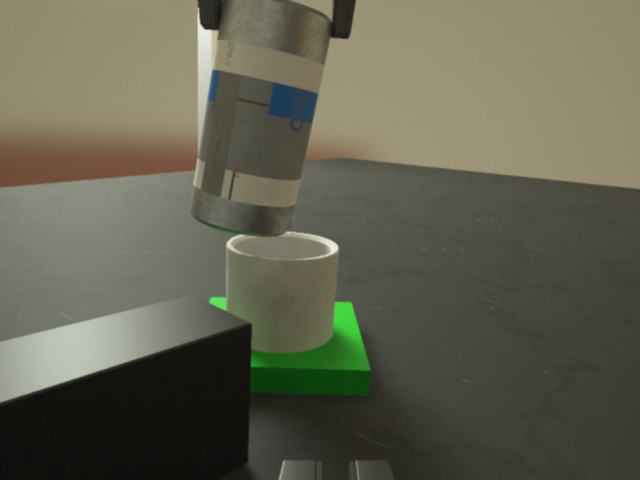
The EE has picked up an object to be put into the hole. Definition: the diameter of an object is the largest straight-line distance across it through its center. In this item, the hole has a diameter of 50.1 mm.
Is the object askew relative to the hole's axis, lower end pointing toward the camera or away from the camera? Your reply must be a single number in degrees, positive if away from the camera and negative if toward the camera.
+1.3
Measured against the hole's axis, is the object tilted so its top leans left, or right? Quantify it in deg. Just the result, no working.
right, 9.0°
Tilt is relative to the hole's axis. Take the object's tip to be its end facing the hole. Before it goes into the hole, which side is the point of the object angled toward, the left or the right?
It's angled toward the left.
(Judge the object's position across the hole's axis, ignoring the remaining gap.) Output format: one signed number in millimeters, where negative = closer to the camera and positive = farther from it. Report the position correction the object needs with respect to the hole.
15.8
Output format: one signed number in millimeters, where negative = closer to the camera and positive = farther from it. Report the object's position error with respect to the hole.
-15.8
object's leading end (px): (240, 222)
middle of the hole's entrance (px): (283, 244)
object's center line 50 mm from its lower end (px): (259, 116)
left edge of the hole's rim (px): (234, 242)
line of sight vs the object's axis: 76.2°
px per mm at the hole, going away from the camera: 0.5
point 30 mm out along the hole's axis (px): (285, 186)
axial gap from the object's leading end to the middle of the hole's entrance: 14.3 mm
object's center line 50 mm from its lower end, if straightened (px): (242, 114)
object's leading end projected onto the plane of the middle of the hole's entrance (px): (239, 251)
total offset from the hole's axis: 26.6 mm
